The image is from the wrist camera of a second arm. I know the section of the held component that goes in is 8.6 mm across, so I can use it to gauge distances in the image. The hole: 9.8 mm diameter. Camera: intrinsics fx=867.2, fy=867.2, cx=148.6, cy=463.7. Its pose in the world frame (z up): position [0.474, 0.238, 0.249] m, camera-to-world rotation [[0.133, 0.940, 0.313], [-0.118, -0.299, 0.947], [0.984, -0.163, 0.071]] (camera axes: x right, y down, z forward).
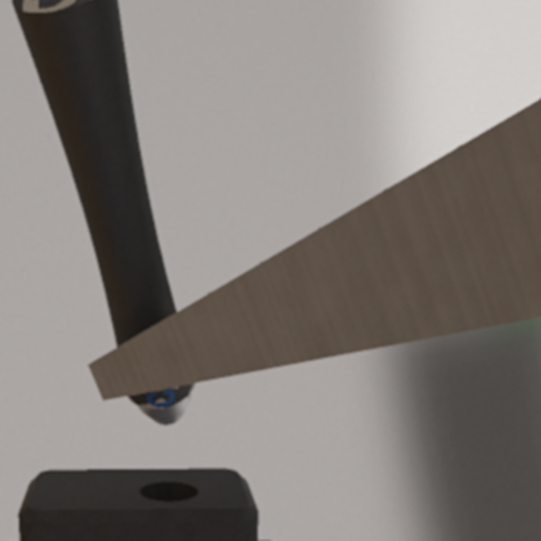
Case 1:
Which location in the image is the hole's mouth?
(168, 491)

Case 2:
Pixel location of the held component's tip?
(168, 413)

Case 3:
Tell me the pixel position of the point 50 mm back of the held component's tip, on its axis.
(93, 113)

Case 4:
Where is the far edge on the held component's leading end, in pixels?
(166, 403)

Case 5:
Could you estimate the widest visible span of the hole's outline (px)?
59 px

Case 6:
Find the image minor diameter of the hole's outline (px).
20 px

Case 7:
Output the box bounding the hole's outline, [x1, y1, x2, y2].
[139, 481, 198, 501]

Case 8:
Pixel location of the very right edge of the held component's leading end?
(183, 412)

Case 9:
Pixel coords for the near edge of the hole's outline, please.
(168, 501)

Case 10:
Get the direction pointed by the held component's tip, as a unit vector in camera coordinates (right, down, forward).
[0.19, 0.65, 0.74]

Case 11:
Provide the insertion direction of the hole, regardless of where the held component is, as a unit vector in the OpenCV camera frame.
[0.00, 0.95, 0.30]

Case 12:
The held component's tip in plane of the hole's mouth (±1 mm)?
No

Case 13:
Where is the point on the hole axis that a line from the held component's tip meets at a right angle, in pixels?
(169, 410)

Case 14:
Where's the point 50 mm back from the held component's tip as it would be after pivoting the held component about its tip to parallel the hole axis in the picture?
(169, 67)

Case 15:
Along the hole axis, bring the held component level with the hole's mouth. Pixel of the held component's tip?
(167, 495)

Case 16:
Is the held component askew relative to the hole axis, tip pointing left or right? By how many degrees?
Right, 10°

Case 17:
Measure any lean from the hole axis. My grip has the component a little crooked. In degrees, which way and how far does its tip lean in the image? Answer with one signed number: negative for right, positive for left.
-10°

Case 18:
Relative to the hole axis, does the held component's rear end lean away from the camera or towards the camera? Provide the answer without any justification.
Towards

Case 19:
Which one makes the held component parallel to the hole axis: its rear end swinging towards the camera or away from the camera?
Away

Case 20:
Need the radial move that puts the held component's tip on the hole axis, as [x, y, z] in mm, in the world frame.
[0.1, 2.2, 0.5]

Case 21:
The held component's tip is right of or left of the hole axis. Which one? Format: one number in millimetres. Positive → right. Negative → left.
0

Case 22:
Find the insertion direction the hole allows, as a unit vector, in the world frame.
[0.99, 0.00, -0.13]

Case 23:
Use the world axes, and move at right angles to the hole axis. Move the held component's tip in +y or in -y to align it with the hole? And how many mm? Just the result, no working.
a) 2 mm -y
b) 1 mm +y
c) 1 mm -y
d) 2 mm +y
d

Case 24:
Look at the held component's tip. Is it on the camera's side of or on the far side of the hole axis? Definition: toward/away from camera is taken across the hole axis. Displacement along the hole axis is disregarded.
Camera's side

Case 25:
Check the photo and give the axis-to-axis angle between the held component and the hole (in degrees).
33°
